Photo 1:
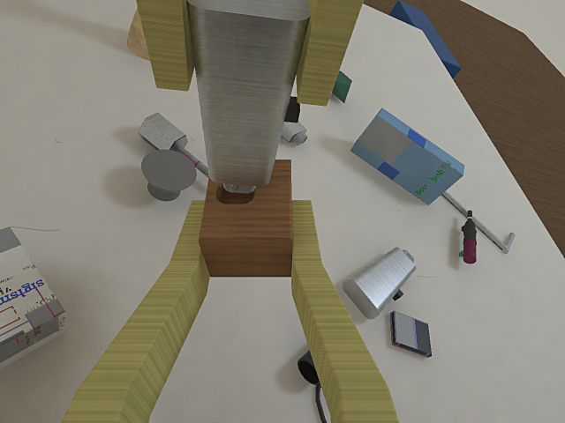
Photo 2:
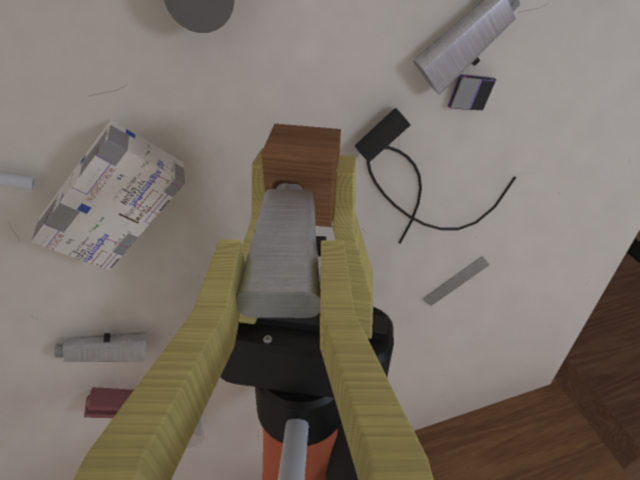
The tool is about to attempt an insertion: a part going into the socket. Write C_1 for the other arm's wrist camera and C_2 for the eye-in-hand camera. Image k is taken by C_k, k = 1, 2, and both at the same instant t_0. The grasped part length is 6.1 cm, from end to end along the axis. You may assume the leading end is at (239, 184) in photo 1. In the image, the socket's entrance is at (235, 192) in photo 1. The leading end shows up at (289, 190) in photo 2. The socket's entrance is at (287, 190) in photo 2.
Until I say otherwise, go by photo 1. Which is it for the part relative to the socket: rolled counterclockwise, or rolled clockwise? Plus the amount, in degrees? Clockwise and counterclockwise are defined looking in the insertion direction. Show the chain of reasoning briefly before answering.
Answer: Across its leading end, its midline runs from (224, 183) to (254, 186)
Matched to the socket, that would run from (224, 183) to (254, 186)
So it's rolled about 0°
=> 0°
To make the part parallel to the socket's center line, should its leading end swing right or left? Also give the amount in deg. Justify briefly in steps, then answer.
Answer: Leading end at (239, 184)
50 mm back along its center line: (247, 49)
If it were straight, that would be at (219, 49)
The difference has a component of 27.1 px right
At about 4.12 px/mm, that's 27.1 / 4.12 = 6.6 mm
Its rear end leans asin(6.6 / 50) = 8° that way, so its leading end points left
=> right, 8°
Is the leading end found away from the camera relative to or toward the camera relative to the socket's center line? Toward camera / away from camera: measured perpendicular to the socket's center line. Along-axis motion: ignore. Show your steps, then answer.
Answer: Photo 1: leading end at (239, 184), socket at (235, 192)
Photo 2: leading end at (289, 190), socket at (287, 190)
Let g be the gap along the axis, d the offset away from photo 1's camera, and s the offset to the right in photo 1
s ≈ 1.8 mm
In photo 1 it looks 2.5 mm out along the axis: 0.65 g + 0.76 d - 0.01 s = 2.5
In photo 2 it looks 0.0 mm out along the axis: 0.62 g - 0.69 d - 0.36 s = 0.0
Solving: g = 2.4 mm, d = 1.2 mm
=> away
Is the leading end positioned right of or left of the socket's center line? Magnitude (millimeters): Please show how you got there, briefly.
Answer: Leading end at (239, 184), socket at (235, 192)
Gap along the axis ≈ 2.4 mm
Pushed straight in, it lands at (240, 189)
Its miss has a component of 5.0 px right
Scale that way ≈ 2.85 px/mm
Offset = 5.0 / 2.85 = 1.8 mm
=> right, 1.8 mm
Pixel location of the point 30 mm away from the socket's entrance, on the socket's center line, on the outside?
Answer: (224, 126)
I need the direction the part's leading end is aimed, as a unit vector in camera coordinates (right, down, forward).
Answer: [-0.13, 0.61, 0.78]
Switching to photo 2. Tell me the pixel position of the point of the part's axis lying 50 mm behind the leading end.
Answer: (281, 278)
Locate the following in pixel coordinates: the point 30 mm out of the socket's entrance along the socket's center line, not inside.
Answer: (272, 236)
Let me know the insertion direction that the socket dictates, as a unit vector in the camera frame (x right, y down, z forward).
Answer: [0.14, -0.67, 0.73]
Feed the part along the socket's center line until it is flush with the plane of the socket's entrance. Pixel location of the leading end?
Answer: (290, 187)
